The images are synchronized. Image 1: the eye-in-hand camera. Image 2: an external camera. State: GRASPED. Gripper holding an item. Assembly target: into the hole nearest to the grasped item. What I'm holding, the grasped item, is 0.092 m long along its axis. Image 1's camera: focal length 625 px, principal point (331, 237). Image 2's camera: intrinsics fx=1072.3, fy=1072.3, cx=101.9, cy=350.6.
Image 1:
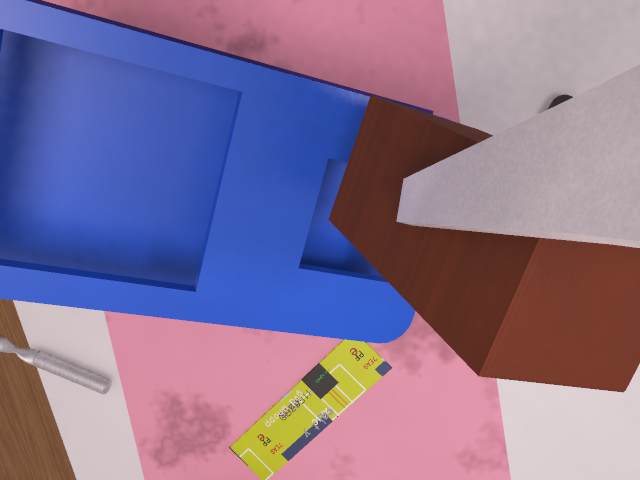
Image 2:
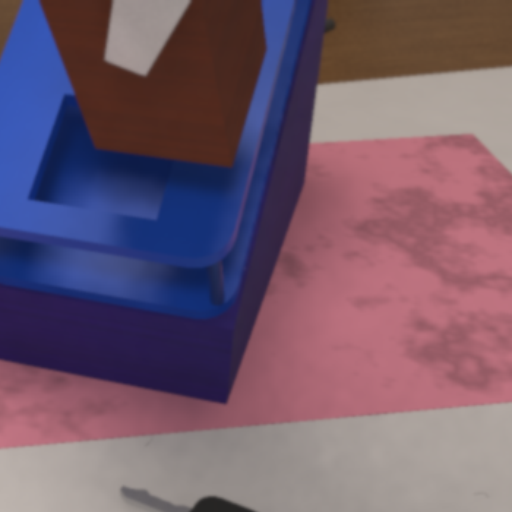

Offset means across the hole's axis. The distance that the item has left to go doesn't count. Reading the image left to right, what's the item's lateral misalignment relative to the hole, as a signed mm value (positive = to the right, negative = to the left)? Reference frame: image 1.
+2.8 mm
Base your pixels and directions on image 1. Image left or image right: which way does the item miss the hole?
Image right
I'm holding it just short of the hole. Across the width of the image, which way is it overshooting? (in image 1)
To the right.
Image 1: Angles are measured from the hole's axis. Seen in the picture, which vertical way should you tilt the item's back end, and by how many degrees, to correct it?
Up, 4°
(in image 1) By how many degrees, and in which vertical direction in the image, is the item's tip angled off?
4° up
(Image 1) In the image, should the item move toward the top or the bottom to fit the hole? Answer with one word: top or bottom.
bottom
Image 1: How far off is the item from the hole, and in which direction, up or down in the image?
25.4 mm up
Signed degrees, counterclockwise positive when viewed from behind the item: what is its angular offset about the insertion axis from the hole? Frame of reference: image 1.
-2
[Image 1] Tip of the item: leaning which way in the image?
Left
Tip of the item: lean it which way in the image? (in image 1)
Right
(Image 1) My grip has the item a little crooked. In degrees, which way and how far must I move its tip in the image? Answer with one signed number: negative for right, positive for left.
-2°
